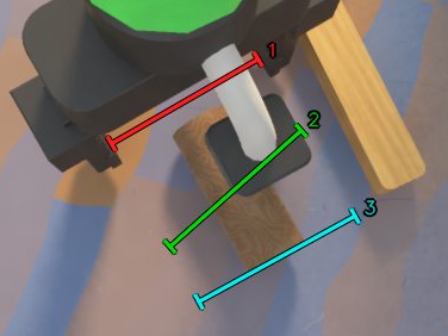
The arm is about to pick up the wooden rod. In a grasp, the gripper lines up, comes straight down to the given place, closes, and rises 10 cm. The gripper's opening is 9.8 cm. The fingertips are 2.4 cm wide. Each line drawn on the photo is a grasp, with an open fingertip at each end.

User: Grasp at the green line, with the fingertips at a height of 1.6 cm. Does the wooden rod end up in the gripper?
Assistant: Yes
